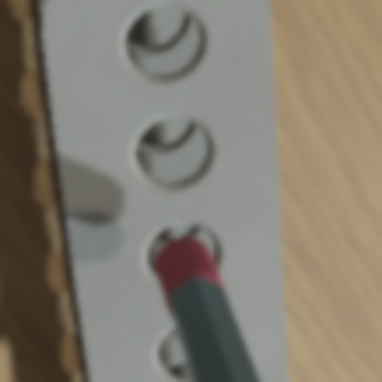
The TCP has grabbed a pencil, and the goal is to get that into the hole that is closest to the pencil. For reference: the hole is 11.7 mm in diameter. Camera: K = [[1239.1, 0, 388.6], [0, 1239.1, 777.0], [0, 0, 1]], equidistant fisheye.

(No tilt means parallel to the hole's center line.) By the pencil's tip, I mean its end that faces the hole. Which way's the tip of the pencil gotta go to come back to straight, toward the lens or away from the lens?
Away
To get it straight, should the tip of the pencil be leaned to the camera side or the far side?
Lean it 5° to the far side.
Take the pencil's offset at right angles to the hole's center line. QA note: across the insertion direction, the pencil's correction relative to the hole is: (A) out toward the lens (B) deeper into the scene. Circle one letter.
B
